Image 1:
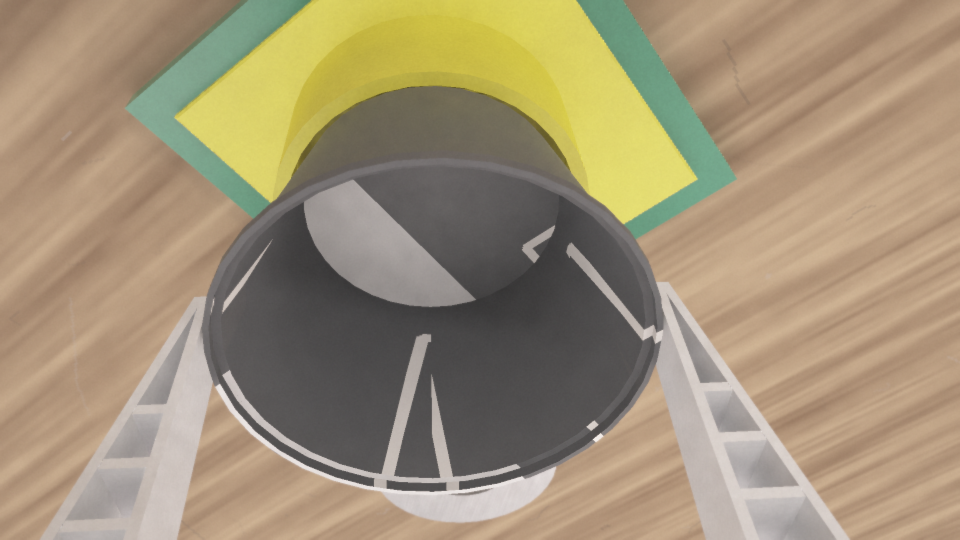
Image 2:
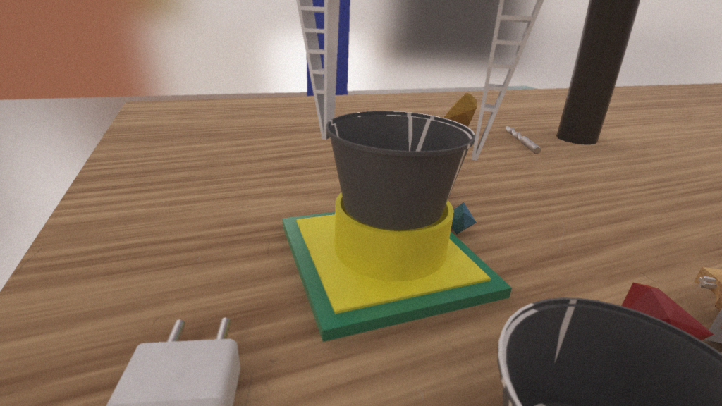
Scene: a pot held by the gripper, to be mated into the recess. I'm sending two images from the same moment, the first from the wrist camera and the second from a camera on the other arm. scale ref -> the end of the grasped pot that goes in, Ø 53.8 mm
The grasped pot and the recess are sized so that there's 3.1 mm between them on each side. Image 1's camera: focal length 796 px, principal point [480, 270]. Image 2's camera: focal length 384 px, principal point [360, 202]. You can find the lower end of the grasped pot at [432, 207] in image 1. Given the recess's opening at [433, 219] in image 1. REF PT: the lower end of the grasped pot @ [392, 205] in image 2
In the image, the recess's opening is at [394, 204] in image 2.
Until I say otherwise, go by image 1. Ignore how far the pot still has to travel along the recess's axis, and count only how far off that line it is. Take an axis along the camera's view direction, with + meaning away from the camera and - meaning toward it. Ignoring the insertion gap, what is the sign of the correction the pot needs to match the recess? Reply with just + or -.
+

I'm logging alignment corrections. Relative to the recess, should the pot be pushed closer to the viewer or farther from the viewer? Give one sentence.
It should be pushed farther from the viewer.

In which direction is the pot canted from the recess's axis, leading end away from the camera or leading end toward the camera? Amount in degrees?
0°

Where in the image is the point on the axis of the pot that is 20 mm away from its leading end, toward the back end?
[434, 268]

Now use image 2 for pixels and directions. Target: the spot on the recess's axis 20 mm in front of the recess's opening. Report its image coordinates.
[397, 170]

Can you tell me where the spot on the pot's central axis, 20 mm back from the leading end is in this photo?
[395, 171]

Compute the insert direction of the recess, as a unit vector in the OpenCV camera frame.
[-0.04, 0.90, 0.44]

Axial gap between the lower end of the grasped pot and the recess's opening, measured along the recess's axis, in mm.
1 mm

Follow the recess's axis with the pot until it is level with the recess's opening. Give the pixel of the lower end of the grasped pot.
[392, 206]

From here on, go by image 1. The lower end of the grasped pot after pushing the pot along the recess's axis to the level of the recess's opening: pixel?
[432, 205]

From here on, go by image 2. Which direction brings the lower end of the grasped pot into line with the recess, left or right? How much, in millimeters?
Right, 1 mm
